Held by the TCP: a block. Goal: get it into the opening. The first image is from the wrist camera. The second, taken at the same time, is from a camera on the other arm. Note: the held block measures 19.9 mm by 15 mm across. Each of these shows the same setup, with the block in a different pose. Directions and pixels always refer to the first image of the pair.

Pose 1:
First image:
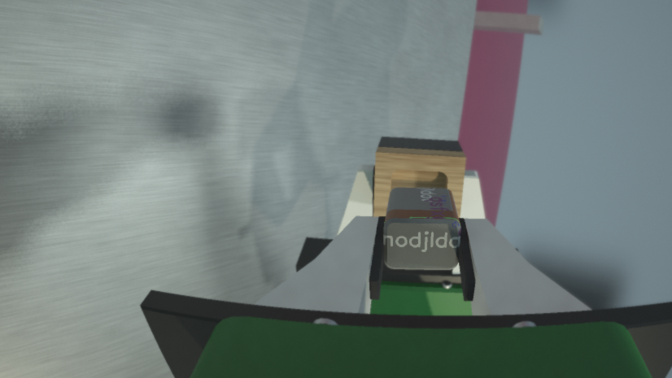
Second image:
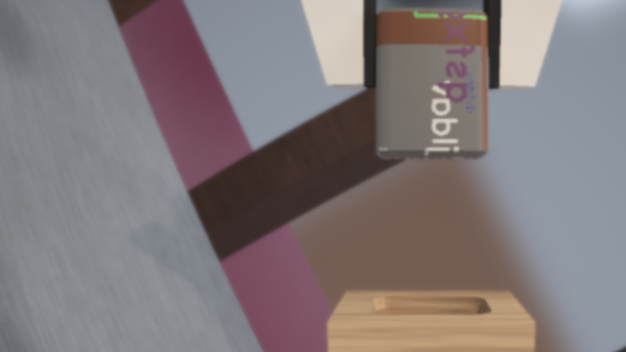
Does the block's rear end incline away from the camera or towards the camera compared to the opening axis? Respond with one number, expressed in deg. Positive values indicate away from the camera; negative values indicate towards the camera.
0

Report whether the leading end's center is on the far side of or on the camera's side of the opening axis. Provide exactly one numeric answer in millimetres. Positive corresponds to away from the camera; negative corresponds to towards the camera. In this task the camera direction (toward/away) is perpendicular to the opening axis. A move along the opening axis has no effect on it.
-3.4

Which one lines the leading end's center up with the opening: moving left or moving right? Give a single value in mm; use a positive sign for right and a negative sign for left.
-0.6

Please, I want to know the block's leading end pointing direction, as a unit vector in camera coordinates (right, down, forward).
[0.01, -0.26, 0.97]

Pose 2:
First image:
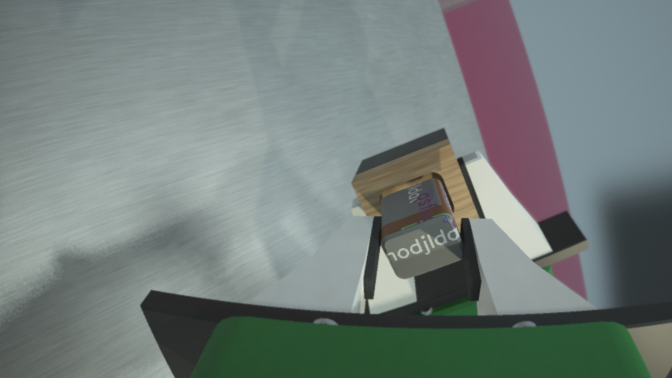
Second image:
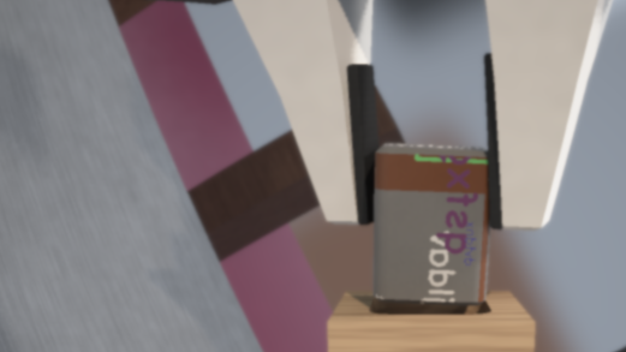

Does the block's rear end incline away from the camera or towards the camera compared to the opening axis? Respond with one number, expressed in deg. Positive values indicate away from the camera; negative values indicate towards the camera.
5

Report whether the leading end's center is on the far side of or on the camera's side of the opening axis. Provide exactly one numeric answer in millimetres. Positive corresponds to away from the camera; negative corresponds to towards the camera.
-0.2

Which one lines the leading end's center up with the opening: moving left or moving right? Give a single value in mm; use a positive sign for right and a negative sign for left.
0.2

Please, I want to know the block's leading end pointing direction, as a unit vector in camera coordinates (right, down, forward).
[-0.06, -0.34, 0.94]
